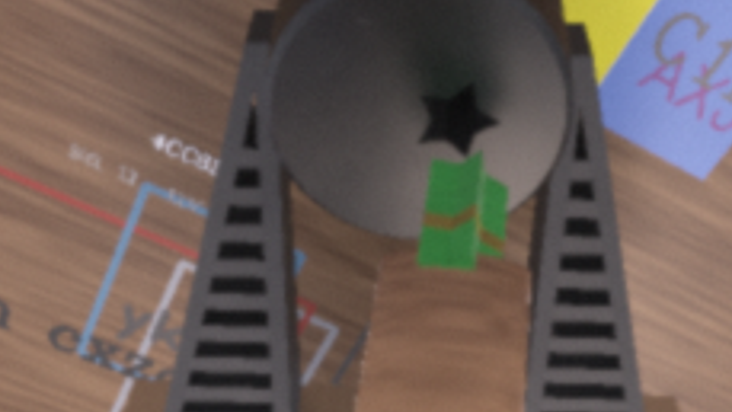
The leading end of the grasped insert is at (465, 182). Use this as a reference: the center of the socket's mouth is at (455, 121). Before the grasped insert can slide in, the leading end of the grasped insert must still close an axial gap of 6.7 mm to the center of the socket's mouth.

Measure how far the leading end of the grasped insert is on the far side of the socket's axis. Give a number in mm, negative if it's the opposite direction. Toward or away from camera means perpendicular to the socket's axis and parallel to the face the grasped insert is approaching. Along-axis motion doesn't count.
3.9
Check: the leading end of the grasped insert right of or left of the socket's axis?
Right
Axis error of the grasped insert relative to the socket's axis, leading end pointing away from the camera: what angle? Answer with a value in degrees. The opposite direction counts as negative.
-1
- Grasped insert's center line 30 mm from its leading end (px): (445, 361)
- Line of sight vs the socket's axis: 34°
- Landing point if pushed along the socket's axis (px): (464, 148)
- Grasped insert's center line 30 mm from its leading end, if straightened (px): (469, 358)
